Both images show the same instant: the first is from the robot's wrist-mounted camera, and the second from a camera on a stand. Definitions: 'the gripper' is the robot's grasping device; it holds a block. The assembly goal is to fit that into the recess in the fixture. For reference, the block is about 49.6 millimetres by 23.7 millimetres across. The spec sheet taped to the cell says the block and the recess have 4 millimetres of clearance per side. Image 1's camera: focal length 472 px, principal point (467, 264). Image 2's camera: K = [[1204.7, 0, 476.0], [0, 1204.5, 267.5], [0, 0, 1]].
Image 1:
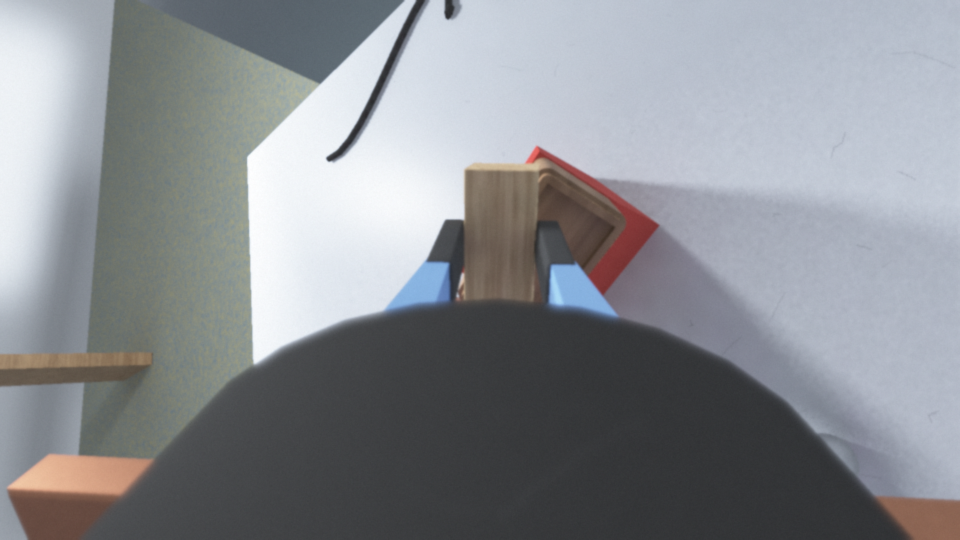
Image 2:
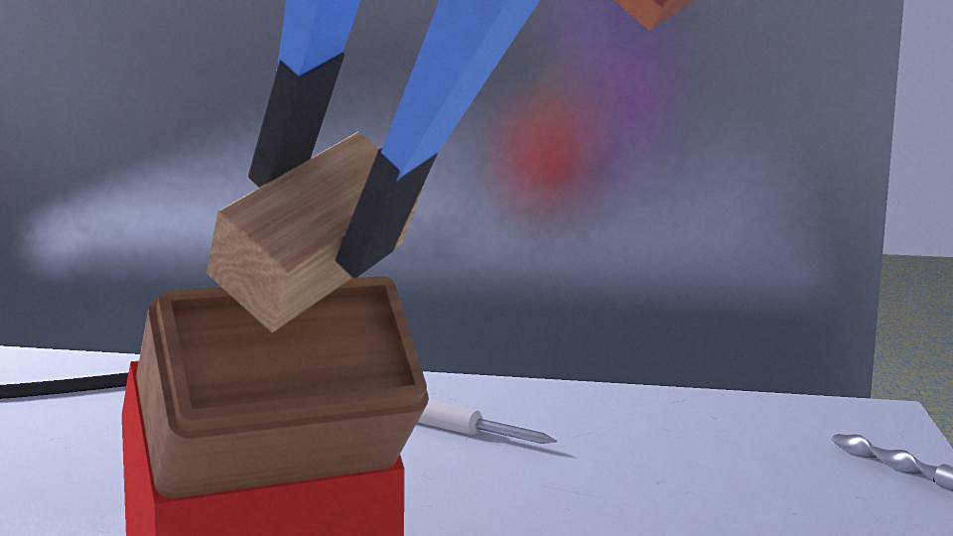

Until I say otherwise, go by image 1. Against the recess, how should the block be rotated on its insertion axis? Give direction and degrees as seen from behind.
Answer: Clockwise 32°
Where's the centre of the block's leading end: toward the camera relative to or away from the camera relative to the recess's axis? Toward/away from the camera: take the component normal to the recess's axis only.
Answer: toward
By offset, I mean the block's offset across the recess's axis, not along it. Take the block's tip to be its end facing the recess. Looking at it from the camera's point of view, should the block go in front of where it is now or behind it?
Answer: behind
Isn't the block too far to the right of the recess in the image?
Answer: No
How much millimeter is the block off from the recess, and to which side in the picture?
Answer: 13 mm to the left
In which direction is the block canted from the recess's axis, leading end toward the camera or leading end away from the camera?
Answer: away
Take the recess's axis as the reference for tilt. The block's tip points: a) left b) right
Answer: b
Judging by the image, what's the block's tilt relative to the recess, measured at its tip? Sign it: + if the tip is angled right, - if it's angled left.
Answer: 3°
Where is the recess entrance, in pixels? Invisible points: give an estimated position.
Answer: (539, 264)
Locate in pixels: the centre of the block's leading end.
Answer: (504, 229)
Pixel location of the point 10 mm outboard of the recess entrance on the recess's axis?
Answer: (540, 273)
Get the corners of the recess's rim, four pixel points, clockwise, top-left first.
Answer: (547, 183), (615, 227), (531, 336), (468, 298)
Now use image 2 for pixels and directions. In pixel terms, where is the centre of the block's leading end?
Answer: (308, 258)
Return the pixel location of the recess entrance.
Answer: (294, 343)
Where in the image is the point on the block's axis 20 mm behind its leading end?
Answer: (323, 206)
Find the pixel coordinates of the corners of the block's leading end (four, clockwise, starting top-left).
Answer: (205, 273), (340, 191), (402, 244), (272, 333)
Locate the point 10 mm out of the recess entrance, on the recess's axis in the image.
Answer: (302, 321)
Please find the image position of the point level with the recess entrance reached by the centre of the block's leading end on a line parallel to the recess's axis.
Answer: (302, 276)
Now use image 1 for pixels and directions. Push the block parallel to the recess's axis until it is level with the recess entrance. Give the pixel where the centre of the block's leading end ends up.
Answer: (505, 224)
